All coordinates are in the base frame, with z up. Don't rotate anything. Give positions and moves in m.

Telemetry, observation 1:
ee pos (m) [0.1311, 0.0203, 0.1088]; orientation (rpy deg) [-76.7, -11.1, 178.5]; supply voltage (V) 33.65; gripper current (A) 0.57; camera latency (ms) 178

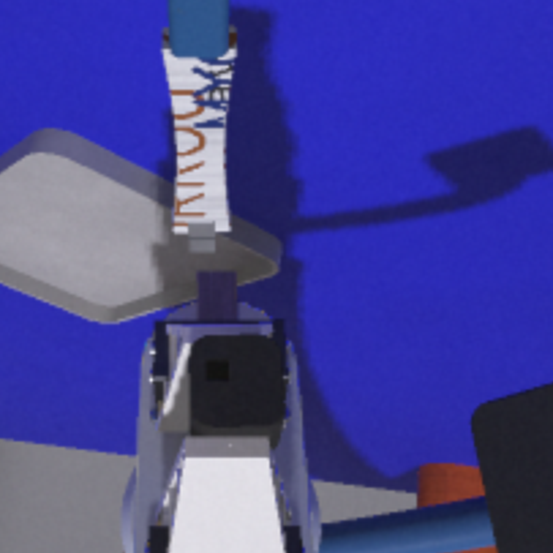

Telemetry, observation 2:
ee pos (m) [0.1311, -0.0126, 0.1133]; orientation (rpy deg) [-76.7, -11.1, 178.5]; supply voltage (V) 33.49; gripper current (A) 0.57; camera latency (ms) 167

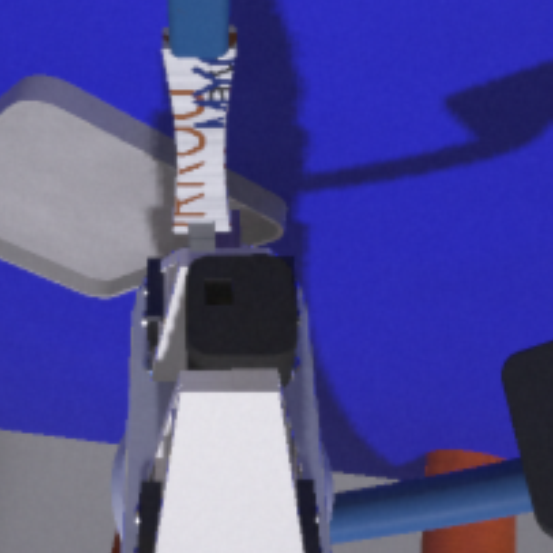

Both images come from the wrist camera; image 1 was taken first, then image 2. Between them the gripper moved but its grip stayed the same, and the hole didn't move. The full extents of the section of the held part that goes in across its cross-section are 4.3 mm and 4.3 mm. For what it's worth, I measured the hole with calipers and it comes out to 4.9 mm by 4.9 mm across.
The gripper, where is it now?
[0.1311, -0.0126, 0.1133]

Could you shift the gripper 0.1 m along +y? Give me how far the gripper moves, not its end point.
[0.0000, 0.1000, 0.0000]

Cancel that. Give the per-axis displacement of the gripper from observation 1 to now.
[0.0000, -0.0329, 0.0045]

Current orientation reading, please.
[-76.7, -11.1, 178.5]
